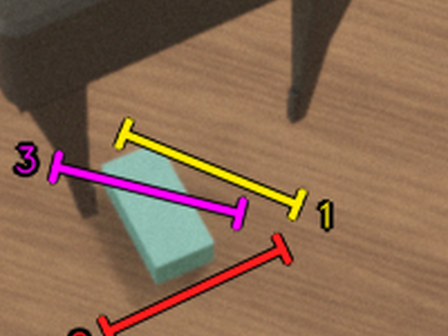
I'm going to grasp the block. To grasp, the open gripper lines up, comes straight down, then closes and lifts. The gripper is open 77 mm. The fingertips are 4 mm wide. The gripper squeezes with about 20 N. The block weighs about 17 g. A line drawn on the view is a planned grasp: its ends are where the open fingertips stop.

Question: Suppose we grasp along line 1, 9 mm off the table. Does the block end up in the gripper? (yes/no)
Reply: no
